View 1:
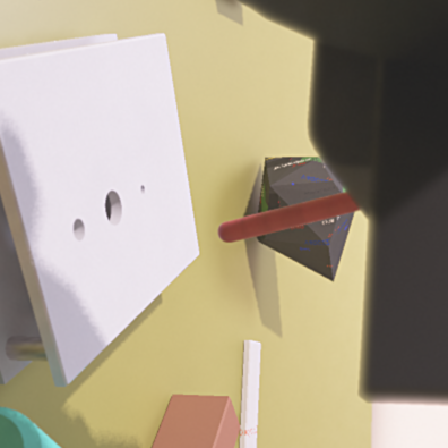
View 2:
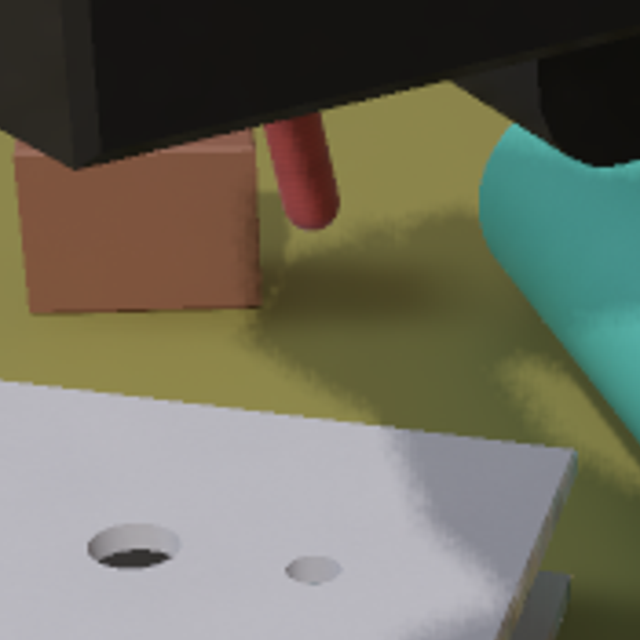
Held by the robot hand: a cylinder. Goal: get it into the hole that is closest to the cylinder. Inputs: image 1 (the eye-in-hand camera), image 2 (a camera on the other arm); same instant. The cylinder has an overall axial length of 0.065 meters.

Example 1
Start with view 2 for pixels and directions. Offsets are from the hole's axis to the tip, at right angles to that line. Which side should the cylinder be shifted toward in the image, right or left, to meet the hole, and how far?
Left, 0.9 mm

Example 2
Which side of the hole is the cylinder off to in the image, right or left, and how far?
Right, 0.9 mm

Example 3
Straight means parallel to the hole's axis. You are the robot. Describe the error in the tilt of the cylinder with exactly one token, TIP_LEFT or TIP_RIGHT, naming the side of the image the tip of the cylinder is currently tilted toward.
TIP_RIGHT

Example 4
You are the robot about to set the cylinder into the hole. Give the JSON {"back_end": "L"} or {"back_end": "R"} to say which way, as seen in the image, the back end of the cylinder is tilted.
{"back_end": "L"}

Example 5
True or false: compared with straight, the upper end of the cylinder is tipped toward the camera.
True

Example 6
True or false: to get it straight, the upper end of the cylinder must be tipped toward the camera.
False

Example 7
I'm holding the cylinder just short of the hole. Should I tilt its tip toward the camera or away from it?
Toward the camera.
